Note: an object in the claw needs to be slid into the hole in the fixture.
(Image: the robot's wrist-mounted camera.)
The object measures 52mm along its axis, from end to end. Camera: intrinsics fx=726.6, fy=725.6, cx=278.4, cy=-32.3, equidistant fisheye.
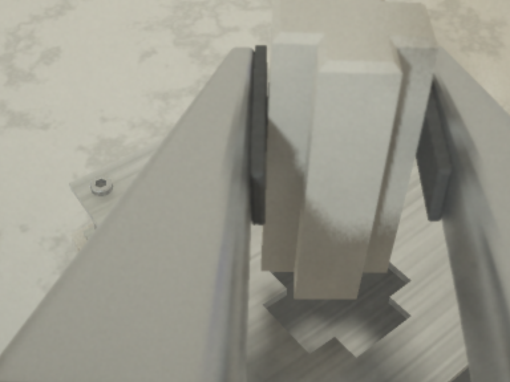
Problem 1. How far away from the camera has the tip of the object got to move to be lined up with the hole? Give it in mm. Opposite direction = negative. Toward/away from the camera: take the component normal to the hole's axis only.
-2.7
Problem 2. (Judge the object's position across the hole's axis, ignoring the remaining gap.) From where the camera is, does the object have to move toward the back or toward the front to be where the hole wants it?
front
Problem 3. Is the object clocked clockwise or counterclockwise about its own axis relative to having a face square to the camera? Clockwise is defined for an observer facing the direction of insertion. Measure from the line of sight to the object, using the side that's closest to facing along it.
Counterclockwise
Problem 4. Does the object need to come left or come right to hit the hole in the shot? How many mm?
Right, 3.6 mm
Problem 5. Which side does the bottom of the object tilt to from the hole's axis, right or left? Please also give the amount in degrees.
2° left
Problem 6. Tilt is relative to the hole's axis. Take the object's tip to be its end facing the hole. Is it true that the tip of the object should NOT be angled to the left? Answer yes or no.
yes
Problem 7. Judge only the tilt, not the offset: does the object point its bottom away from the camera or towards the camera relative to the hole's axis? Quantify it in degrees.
1° towards
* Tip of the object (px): (322, 252)
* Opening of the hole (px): (338, 293)
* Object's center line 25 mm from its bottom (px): (336, 156)
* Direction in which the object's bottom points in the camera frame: [-0.05, 0.87, 0.50]
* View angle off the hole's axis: 34°
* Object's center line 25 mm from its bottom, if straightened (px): (329, 158)
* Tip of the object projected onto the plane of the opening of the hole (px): (320, 280)
